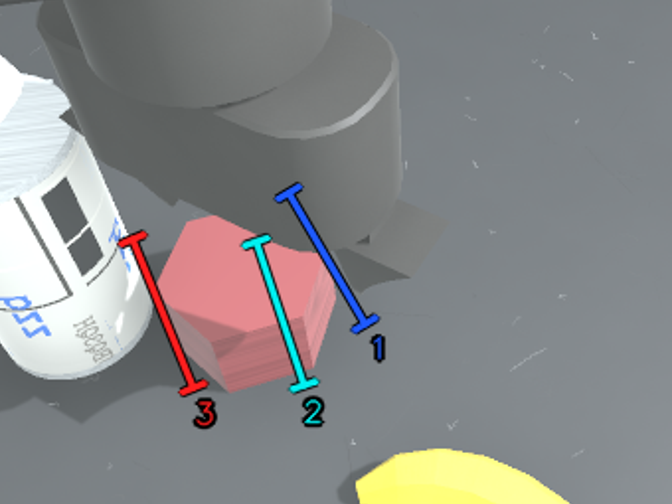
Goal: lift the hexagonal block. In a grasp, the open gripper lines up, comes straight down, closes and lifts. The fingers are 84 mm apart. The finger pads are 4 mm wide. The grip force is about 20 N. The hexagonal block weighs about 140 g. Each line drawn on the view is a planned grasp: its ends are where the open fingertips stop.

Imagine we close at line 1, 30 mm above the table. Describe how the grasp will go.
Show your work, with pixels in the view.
Open fingertips: (288, 192) and (365, 323)
Way in: clear.
The fingers overlap it by 13 mm from their tips.
They only catch its edge, so the first finger pushes it aside.
Answer: A finger catches its edge, and pushes it aside.
